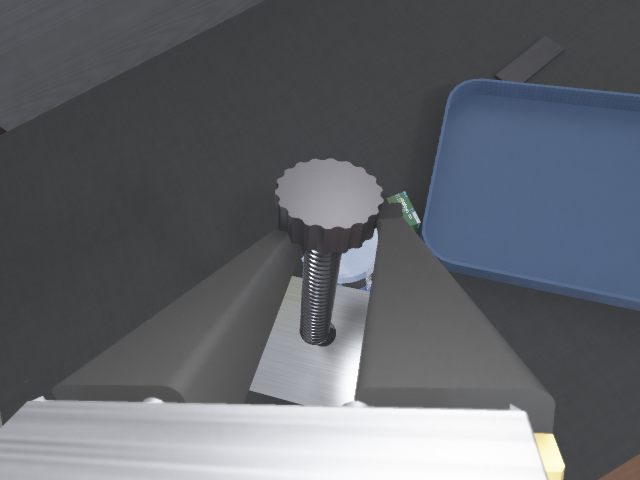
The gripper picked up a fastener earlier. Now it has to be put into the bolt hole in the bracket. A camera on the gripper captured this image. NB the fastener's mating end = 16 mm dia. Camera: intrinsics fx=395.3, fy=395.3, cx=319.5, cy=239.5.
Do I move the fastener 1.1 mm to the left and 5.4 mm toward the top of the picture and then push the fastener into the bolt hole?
Not yet. Tilt the fastener's rear end 11° to the left and 22° toward the bottom of the picture, pivoting on its tip. Then make that move, and guide it straight in.
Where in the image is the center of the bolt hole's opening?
(323, 333)
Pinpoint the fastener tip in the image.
(314, 332)
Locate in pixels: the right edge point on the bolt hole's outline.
(336, 332)
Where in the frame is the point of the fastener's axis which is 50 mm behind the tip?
(320, 274)
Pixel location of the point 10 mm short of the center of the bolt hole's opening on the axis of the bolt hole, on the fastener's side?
(320, 330)
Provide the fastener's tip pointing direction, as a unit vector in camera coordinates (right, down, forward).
[-0.07, 0.68, 0.73]
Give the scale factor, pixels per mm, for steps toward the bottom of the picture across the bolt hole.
1.6
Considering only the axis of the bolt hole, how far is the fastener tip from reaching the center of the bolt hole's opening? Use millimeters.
Unclear when looking along the axis: about 34 to 61 mm. A look from the side would settle it.
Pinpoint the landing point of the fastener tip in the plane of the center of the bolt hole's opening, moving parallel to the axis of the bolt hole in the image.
(324, 341)
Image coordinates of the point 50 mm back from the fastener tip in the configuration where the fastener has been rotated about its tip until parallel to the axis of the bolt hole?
(295, 315)
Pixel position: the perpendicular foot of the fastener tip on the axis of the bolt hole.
(312, 322)
